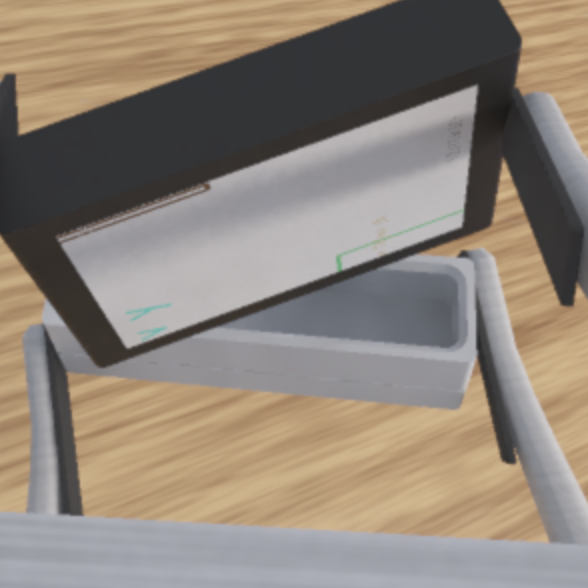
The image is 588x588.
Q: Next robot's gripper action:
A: Tilt the held battery pack's rear end 4° right and 4° away from the camera, pivoting on its leading end. Turn it 24° clockwise, as seen from its rear end. Move the held battery pack 4.8 mm left and 2.5 mm away from the camera. Then push it straight in.
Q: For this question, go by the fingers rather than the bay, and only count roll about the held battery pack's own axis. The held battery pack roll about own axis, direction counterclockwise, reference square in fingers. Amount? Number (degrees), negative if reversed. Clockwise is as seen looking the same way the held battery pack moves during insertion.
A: +21
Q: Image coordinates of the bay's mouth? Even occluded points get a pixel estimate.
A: x=257, y=291
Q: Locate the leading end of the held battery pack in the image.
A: x=284, y=262
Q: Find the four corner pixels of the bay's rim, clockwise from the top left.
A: x=72, y=241, x=458, y=271, x=460, y=346, x=58, y=310
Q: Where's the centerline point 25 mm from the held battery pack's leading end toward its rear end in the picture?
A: x=269, y=199
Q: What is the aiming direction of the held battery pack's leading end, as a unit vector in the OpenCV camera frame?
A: [0.16, 0.54, 0.83]
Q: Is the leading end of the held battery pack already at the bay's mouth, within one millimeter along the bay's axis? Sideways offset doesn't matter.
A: no
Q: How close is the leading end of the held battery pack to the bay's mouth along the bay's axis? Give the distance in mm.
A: 16.2 mm
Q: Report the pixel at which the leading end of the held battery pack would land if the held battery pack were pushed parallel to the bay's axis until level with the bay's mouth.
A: x=285, y=303
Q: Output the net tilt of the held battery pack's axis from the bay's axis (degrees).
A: 6
